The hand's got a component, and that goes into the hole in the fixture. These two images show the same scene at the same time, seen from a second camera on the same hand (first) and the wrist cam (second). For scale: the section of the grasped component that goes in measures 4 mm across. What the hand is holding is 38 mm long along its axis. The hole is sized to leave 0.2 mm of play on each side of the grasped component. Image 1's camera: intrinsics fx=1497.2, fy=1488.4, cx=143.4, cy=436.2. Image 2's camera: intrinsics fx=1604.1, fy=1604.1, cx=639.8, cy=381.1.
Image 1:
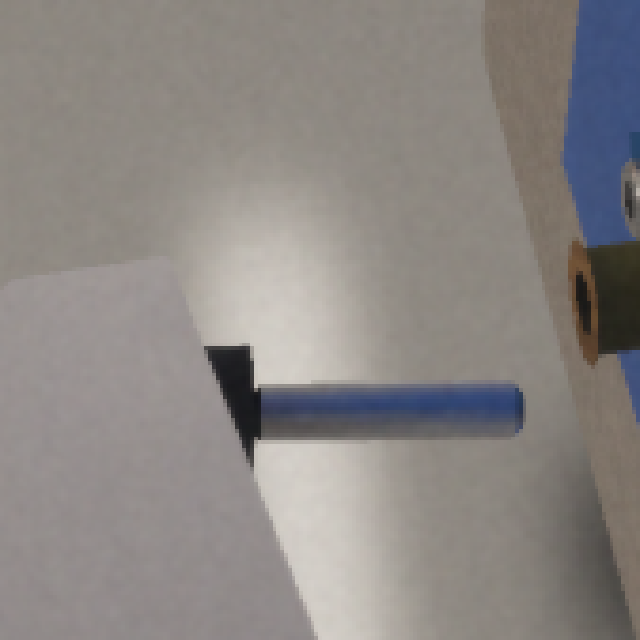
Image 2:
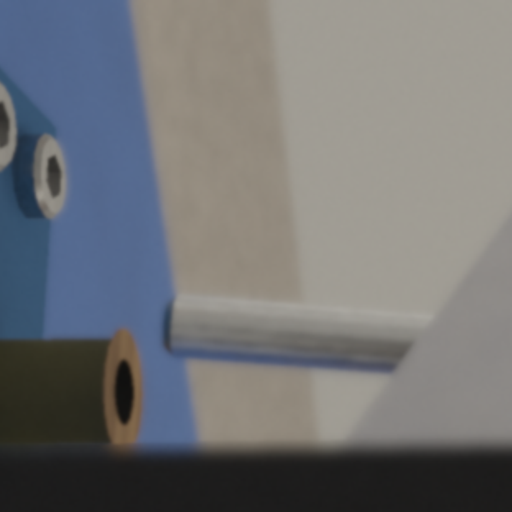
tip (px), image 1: [519, 409]
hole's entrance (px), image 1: [584, 302]
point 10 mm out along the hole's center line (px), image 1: [427, 325]
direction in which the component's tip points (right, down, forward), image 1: [1.00, -0.01, -0.02]
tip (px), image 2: [166, 324]
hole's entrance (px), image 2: [123, 392]
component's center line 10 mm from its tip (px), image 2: [333, 338]
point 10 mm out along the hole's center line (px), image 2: [279, 390]
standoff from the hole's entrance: 4 mm
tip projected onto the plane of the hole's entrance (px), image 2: [92, 325]
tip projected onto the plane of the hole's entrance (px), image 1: [587, 400]
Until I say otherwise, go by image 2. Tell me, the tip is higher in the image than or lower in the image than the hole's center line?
higher
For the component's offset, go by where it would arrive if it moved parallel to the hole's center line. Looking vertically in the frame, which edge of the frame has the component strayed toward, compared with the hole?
The top edge
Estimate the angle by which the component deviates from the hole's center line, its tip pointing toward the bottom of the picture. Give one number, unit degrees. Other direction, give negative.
-5.2
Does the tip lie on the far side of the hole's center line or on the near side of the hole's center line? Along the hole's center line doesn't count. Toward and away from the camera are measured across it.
near side
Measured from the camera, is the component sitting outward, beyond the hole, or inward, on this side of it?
Inward
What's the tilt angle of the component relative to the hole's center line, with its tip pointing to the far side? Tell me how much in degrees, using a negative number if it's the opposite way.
-7.0
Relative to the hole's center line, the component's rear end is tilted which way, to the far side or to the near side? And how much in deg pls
7.0° to the far side
